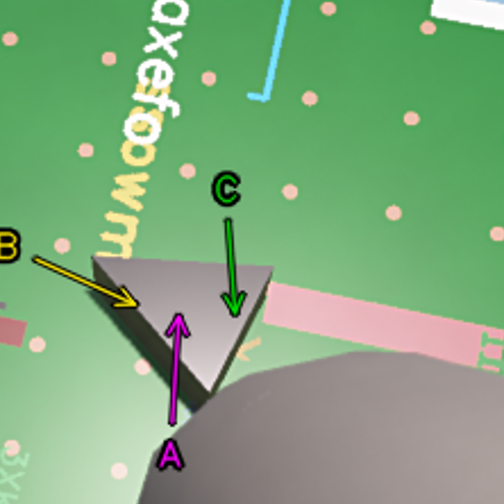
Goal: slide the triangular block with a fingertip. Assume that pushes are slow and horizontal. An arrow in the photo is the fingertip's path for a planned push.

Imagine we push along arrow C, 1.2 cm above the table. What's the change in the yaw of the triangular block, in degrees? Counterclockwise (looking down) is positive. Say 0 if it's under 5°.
-36
